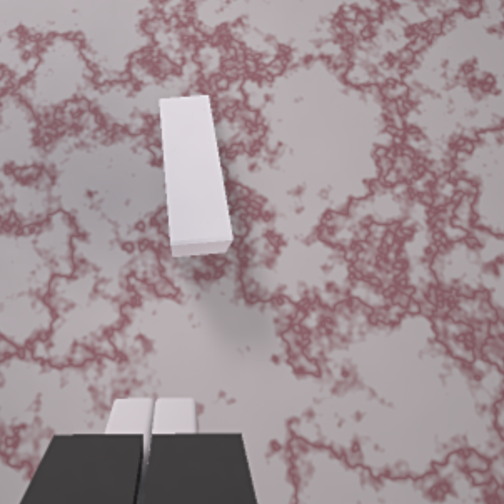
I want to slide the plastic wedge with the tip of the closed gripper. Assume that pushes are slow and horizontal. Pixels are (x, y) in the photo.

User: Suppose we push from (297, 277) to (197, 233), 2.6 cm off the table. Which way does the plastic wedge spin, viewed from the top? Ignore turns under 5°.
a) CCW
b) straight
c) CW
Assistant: c
